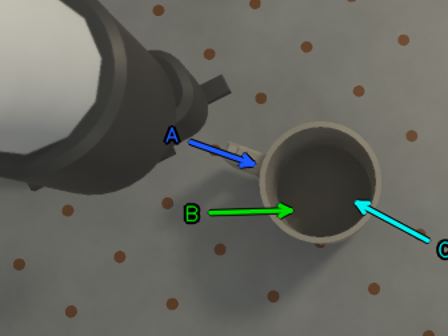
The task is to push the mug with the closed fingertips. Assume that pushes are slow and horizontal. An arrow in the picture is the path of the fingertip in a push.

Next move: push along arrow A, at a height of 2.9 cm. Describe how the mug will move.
It slides along with almost no turn.
